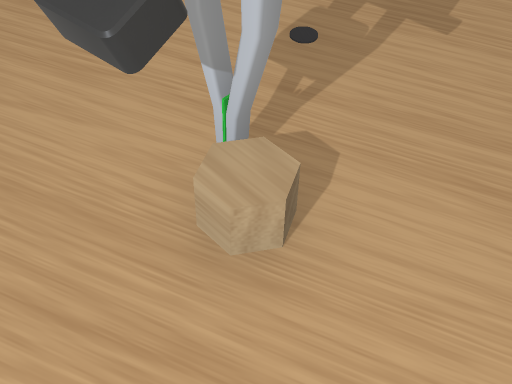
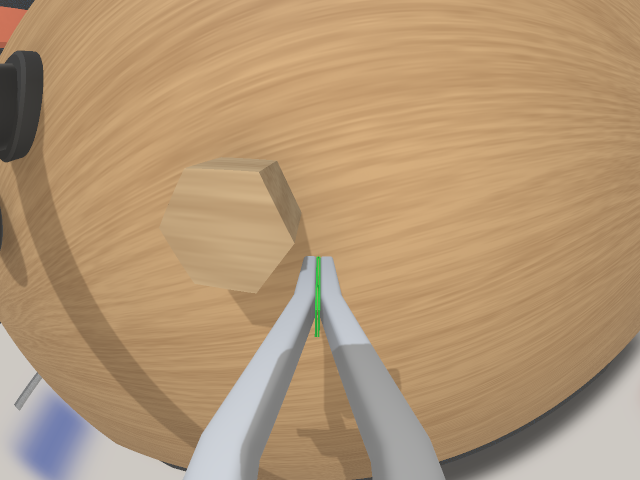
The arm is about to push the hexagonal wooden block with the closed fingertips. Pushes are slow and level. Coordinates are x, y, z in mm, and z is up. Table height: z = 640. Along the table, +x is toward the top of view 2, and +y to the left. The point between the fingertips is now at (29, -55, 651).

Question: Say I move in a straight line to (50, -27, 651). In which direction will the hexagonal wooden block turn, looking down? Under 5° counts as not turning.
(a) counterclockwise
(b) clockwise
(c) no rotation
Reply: c

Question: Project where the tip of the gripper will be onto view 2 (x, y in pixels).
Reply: (252, 223)

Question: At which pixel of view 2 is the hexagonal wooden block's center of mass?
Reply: (234, 218)

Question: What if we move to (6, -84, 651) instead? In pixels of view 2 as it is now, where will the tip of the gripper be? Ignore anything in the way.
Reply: (377, 307)

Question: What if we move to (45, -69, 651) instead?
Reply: (352, 233)
